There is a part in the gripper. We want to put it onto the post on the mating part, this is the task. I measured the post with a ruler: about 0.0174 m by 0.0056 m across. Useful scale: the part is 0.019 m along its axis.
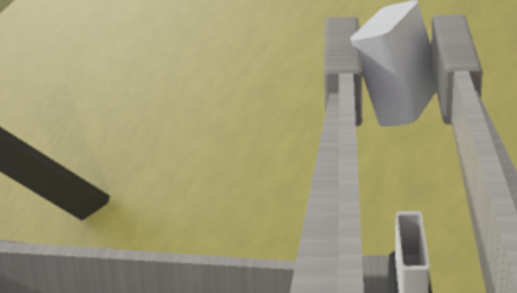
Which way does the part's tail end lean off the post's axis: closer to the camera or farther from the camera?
farther
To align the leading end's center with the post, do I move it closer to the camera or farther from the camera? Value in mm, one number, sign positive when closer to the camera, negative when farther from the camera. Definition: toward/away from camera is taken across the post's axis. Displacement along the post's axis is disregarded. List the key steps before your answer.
Leading end at (412, 103), post at (412, 239)
Gap along the axis ≈ 29.1 mm
Pushed straight on, it lands at (409, 214)
Its miss has a component of 24.4 px farther from the camera
Scale that way ≈ 3.22 px/mm
Offset = 24.4 / 3.22 = 7.6 mm
=> 7.6
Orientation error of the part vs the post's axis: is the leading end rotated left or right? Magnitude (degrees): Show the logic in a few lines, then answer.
Leading end at (412, 103)
10 mm back along its center line: (397, 58)
If it were straight, that would be at (413, 61)
The difference has a component of 15.6 px left
At about 5.0 px/mm, that's 15.6 / 5.0 = 3.1 mm
Its tail end leans asin(3.1 / 10) = 18° that way, so its leading end points right
=> right, 18 degrees
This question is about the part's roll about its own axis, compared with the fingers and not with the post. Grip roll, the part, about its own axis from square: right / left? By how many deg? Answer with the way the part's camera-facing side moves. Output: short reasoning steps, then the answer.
Across its leading end, its midline runs from (393, 106) to (431, 100)
Square in the fingers, that would run from (392, 109) to (432, 97)
So it's rolled about 24° left
=> left, 24 degrees
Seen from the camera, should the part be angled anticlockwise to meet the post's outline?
Yes
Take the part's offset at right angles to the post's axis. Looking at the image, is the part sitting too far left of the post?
Yes
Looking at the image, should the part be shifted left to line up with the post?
No
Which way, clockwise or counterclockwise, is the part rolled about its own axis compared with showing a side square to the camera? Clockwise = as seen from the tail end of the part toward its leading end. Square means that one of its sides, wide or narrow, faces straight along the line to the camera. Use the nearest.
clockwise
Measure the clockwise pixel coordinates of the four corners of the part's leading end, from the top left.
(408, 85), (445, 80), (415, 123), (375, 128)
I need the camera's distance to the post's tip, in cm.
18.2 cm
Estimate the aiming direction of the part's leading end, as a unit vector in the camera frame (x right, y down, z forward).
[0.31, 0.93, 0.19]
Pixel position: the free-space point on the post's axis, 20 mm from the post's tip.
(414, 162)
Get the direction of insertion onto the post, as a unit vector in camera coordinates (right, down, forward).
[0.02, 0.90, 0.43]
